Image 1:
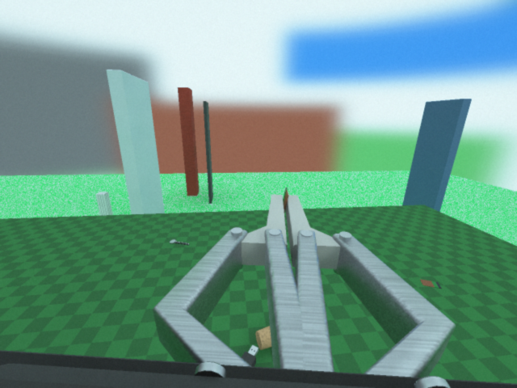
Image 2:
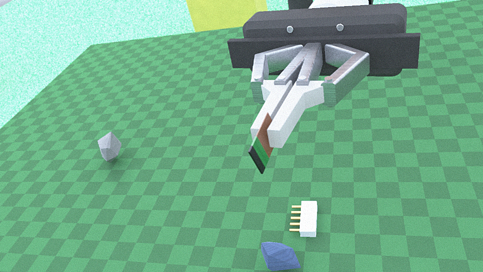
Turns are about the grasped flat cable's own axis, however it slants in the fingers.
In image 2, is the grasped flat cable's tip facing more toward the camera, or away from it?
toward
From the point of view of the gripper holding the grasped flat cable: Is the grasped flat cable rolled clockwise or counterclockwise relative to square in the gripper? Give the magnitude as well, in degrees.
10 degrees clockwise
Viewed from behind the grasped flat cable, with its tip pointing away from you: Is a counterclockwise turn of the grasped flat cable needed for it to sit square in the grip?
yes
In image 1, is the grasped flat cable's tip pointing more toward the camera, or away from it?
away
